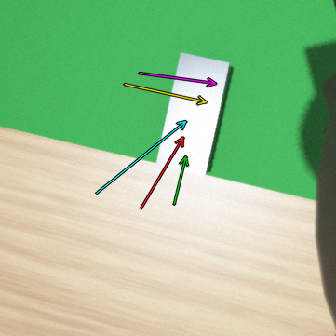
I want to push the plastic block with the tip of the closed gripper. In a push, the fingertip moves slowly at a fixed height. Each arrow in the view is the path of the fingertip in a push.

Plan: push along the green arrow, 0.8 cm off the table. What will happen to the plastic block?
It slides along with almost no turn.
